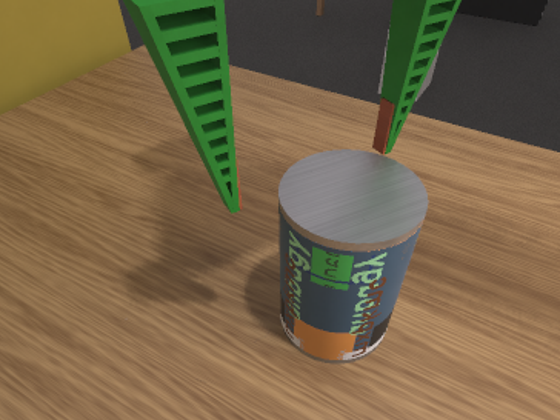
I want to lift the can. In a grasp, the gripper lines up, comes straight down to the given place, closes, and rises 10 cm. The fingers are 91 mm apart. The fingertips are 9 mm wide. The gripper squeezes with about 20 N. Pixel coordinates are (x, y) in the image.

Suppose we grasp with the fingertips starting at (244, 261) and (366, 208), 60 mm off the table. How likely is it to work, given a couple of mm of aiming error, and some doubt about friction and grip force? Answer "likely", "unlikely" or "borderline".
borderline
